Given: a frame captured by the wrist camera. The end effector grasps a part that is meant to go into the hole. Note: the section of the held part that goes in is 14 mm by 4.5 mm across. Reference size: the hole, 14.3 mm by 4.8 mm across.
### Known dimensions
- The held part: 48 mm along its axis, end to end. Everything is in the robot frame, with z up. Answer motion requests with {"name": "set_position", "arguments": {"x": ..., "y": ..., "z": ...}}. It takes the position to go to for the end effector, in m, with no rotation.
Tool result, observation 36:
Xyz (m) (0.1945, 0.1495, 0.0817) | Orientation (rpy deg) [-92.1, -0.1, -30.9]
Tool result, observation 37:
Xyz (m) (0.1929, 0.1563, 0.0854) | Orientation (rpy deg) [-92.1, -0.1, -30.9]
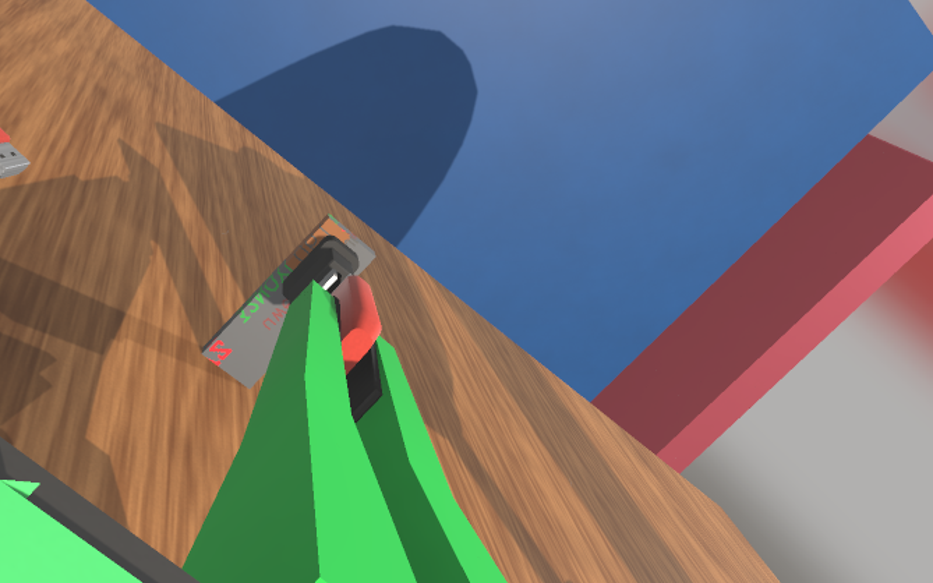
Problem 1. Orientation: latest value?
[-92.1, -0.1, -30.9]

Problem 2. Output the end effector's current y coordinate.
0.1563 m
